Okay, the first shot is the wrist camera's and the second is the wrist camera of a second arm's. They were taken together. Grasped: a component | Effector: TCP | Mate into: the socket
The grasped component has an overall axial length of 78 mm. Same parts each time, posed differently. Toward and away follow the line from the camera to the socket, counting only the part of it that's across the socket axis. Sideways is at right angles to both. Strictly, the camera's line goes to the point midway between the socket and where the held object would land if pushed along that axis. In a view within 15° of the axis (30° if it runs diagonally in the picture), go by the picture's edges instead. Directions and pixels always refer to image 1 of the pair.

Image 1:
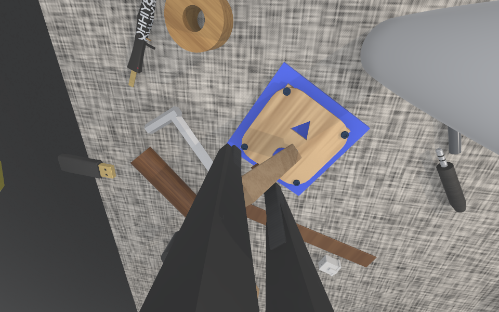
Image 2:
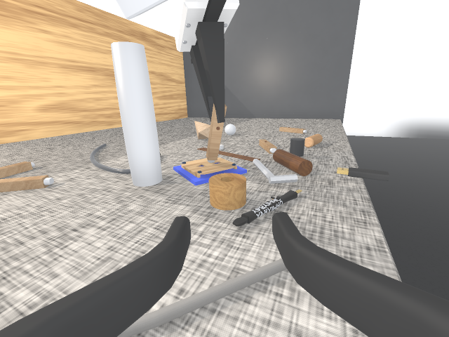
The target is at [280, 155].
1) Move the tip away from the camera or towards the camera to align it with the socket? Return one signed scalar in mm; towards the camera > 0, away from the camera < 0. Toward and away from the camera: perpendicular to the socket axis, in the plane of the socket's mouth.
-3
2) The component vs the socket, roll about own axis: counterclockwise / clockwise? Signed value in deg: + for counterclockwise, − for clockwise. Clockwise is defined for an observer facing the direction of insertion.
-15
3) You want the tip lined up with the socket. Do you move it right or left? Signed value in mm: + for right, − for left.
-8
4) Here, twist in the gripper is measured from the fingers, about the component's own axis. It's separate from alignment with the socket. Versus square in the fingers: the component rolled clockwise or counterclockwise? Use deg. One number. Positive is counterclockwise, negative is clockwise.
3
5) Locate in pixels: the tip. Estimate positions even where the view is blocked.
[291, 153]
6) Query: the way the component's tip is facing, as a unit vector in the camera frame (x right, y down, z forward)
[0.45, -0.24, 0.86]
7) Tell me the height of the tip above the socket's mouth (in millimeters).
1

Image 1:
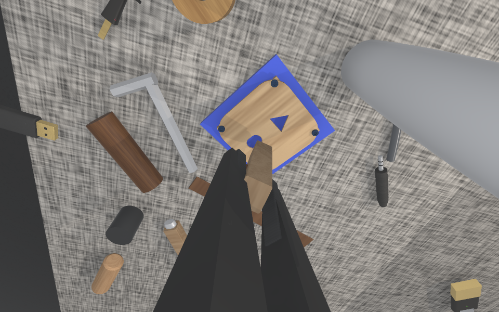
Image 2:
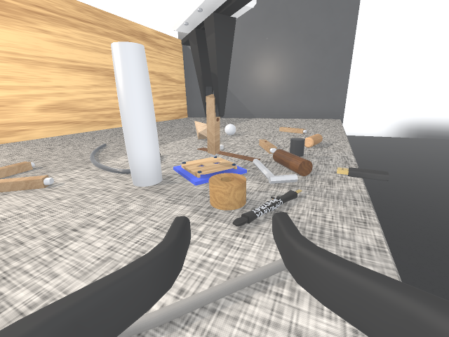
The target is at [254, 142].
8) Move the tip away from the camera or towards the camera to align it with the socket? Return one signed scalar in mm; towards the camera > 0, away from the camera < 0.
2
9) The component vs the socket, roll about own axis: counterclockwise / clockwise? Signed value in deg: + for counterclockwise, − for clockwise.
26
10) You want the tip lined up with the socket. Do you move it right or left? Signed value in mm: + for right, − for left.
-5
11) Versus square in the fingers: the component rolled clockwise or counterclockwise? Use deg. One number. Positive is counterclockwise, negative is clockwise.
24
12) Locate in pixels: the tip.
[261, 150]
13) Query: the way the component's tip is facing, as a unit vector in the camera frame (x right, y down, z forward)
[0.09, -0.25, 0.96]
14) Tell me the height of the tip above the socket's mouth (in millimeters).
9

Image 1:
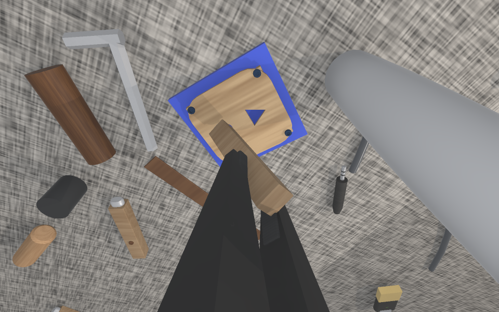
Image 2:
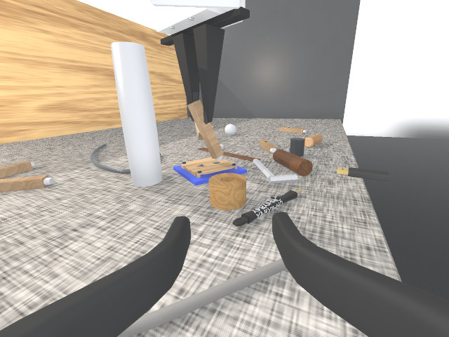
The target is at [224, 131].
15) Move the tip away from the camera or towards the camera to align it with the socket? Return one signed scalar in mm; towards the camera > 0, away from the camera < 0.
-4
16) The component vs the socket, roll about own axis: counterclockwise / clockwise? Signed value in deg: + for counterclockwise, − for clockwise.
13
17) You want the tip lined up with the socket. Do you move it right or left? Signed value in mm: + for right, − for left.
4
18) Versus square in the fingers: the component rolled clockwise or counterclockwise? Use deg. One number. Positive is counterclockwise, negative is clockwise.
2
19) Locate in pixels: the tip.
[219, 128]
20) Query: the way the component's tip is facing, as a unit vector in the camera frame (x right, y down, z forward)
[-0.40, -0.47, 0.79]
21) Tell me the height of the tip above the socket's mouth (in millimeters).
5

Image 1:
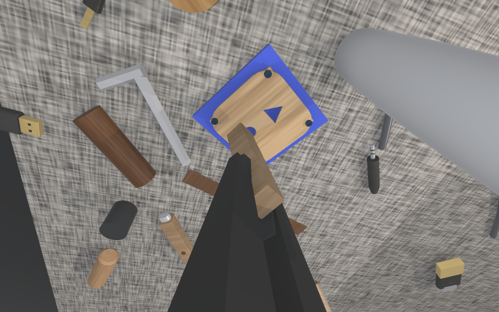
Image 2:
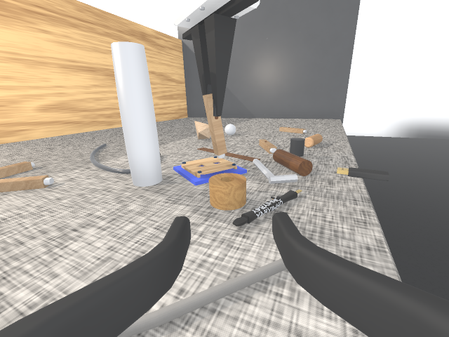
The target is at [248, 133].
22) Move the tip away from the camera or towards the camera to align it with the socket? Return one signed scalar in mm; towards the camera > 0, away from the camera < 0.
-7
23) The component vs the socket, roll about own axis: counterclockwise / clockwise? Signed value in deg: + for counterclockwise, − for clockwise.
0
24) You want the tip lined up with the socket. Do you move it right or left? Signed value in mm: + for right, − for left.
7
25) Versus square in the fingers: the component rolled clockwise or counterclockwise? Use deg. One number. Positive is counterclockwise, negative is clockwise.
0
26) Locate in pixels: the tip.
[238, 131]
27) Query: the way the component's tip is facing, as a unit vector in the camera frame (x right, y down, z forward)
[-0.18, -0.45, 0.87]
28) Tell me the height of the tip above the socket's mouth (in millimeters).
9

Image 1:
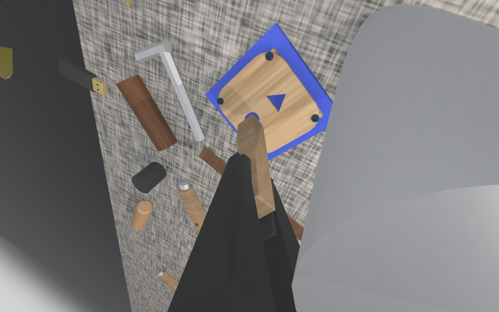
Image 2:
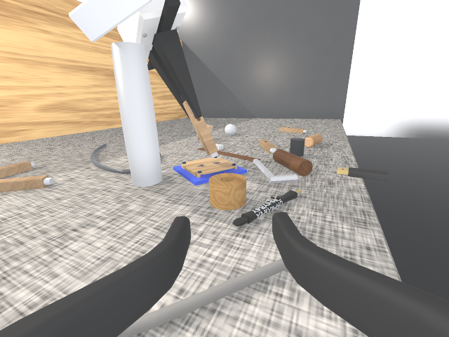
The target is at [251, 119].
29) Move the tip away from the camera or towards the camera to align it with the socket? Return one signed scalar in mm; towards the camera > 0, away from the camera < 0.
-3
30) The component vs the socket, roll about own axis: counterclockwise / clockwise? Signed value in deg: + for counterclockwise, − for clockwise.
-5
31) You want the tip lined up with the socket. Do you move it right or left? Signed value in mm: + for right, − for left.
-1
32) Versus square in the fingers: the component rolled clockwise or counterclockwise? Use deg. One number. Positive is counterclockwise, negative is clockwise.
-3
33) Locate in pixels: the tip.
[250, 122]
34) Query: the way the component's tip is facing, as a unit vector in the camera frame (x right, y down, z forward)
[-0.02, -0.57, 0.82]
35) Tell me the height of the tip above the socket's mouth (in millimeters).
8

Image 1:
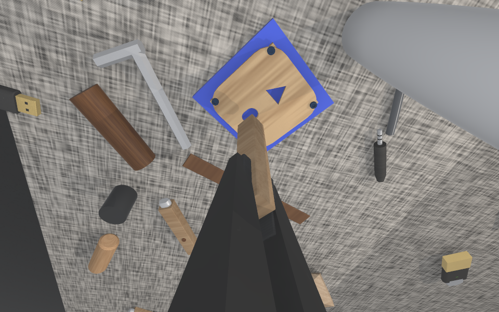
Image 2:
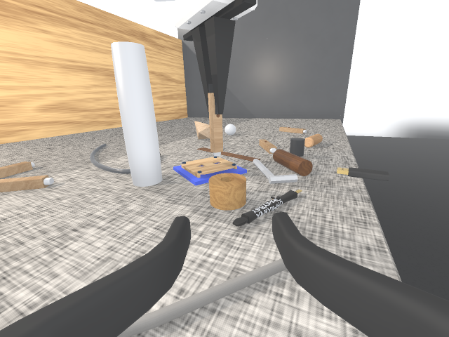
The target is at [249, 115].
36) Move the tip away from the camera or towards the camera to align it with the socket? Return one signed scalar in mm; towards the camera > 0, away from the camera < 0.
0
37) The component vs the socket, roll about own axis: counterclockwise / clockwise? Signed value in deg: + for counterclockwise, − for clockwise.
0
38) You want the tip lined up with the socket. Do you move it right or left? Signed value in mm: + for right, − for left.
0
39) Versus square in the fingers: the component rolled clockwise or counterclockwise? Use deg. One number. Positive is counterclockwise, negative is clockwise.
0
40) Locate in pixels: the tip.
[250, 122]
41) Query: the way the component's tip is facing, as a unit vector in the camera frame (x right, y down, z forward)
[-0.02, -0.57, 0.82]
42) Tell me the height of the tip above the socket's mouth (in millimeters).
10
